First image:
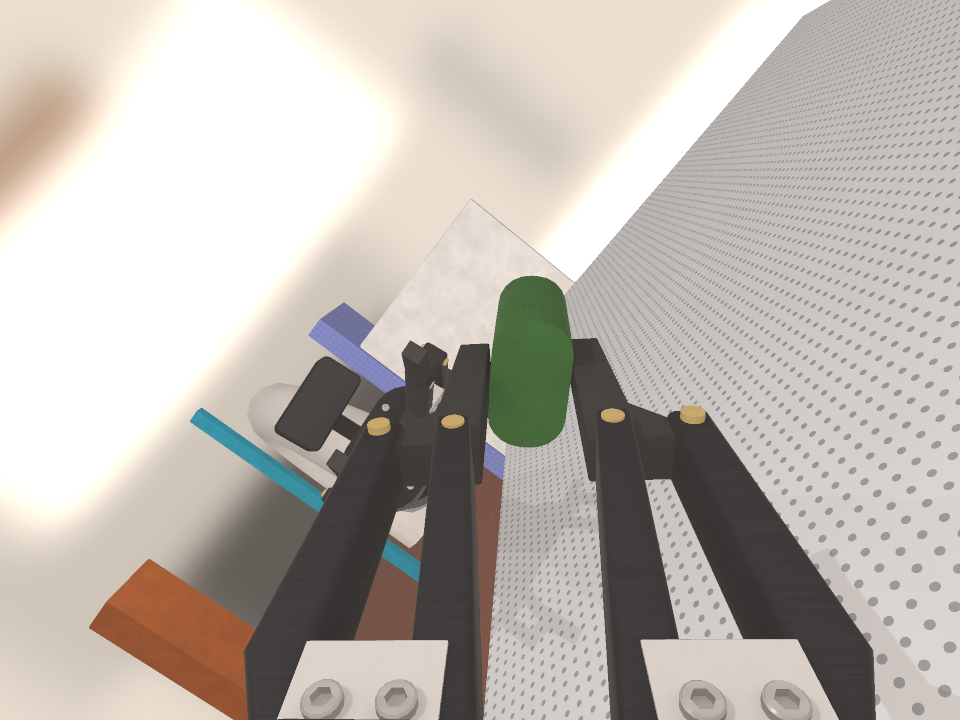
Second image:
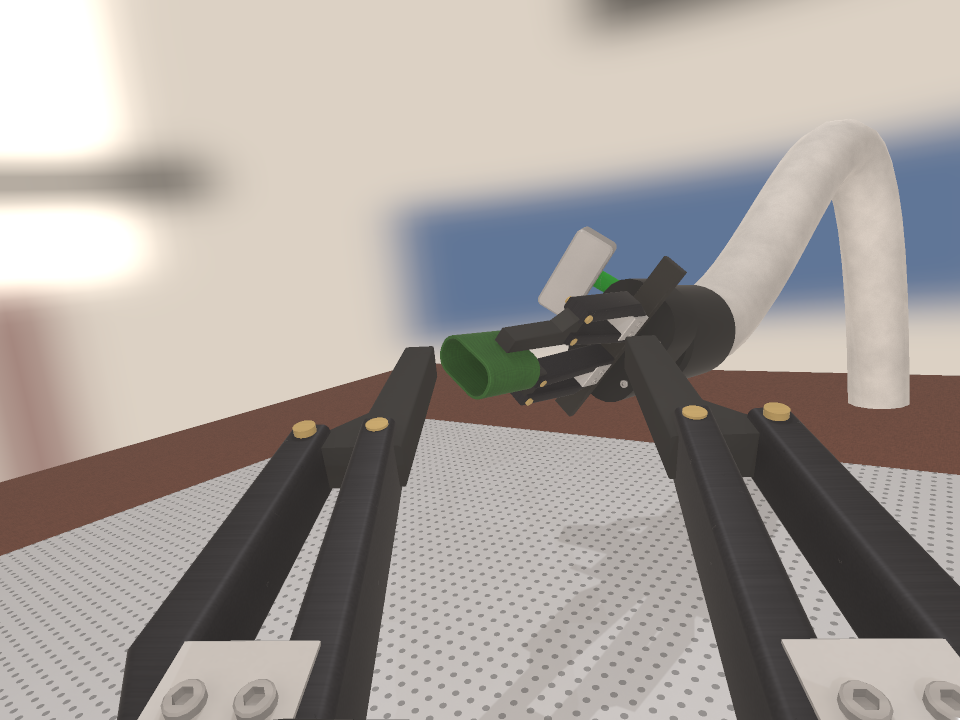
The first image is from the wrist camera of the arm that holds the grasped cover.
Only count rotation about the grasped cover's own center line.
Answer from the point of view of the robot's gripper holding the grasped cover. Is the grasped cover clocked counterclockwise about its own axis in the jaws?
no
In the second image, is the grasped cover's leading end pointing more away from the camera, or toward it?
toward
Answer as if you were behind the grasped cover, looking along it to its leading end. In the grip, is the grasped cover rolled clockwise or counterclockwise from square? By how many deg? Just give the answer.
clockwise, 7°
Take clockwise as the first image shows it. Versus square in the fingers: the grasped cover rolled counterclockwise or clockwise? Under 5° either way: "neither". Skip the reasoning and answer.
clockwise
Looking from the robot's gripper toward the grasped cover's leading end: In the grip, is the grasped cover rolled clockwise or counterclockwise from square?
clockwise
